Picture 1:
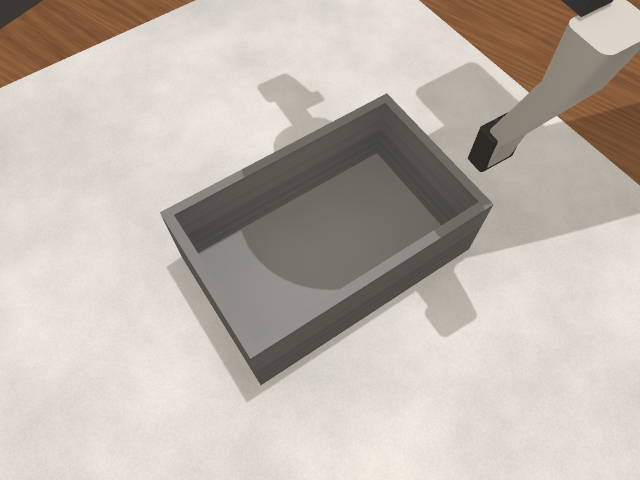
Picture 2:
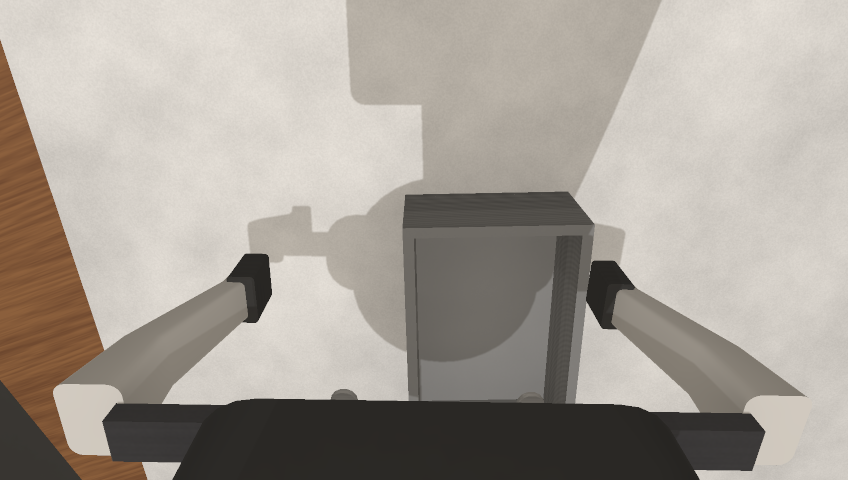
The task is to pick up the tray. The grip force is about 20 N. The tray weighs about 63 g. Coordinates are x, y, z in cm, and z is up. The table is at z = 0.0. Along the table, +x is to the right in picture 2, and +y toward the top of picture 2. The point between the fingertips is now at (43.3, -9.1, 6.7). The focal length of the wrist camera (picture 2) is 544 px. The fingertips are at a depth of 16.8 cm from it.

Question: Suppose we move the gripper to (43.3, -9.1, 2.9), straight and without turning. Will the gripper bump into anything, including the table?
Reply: Yes.

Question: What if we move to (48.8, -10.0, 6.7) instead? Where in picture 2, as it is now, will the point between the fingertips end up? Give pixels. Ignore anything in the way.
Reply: (603, 304)

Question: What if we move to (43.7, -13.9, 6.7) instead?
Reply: (440, 404)

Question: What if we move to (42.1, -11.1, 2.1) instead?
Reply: (397, 270)

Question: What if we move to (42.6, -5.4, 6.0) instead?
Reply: (407, 155)
